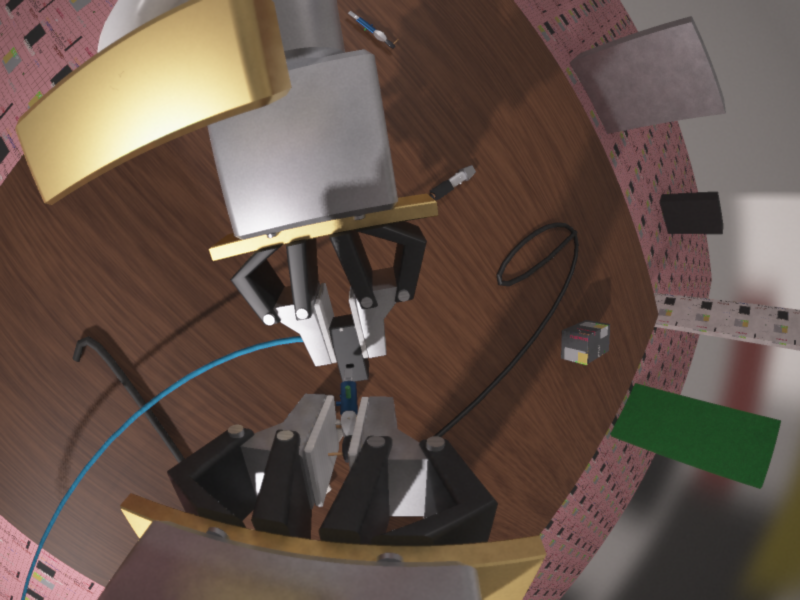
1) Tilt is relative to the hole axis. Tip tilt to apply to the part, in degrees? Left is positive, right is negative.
-5°
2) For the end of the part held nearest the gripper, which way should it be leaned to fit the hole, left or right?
left
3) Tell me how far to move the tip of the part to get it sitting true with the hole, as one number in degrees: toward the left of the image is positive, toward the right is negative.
-5°
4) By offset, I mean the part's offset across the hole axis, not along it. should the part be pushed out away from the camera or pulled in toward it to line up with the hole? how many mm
pushed out away from the camera, 1.2 mm
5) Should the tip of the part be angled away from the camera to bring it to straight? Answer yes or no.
yes
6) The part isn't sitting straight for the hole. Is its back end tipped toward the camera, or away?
Away
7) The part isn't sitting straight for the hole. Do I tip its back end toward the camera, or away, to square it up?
Toward
